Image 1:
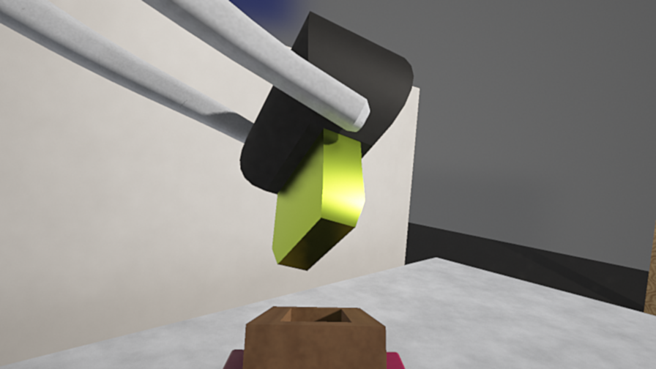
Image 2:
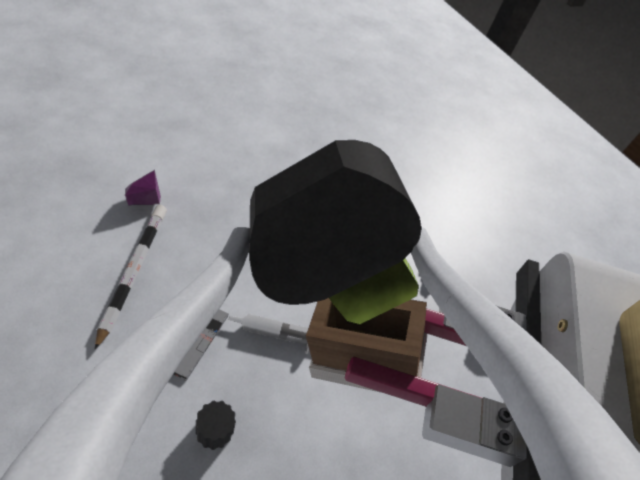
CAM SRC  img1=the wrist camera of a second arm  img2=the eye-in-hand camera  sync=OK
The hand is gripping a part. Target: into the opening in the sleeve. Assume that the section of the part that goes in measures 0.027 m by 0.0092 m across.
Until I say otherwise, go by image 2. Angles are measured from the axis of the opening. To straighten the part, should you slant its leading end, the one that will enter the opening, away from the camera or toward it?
away

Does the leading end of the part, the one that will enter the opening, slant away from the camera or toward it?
toward

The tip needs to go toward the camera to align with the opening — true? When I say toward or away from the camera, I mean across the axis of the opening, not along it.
No

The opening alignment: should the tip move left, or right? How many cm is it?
Left, 0.7 cm

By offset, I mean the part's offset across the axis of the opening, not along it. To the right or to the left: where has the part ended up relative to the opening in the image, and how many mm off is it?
To the right, 7 mm

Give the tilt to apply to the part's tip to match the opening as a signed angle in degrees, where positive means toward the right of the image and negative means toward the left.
-24°

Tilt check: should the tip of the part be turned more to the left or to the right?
left

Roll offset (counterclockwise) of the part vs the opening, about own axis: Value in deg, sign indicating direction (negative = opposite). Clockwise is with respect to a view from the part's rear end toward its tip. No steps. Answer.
26

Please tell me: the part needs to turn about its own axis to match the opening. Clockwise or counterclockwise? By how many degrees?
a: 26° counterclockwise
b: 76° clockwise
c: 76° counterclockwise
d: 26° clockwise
d

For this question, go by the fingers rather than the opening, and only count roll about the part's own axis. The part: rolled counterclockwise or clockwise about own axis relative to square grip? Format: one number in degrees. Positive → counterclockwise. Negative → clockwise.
9
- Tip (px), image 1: x=313, y=247
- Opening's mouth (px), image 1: x=316, y=313
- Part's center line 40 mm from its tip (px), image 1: x=316, y=117
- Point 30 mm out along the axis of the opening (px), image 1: x=319, y=181
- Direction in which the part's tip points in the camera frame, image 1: [0.00, 0.78, -0.62]
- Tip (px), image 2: x=385, y=302
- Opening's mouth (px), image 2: x=367, y=318
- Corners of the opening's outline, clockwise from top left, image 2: x=332, y=297, x=411, y=311, x=405, y=341, x=323, y=325
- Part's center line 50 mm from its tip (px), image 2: x=312, y=200
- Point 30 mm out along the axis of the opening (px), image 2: x=363, y=268
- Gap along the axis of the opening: 1.4 cm
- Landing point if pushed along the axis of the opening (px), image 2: x=386, y=324
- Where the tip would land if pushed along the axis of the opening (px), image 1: x=311, y=317

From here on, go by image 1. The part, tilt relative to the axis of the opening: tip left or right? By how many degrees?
0°

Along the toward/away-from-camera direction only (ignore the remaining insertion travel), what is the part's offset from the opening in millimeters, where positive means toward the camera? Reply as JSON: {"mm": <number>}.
{"mm": 7}

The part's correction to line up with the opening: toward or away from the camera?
Away
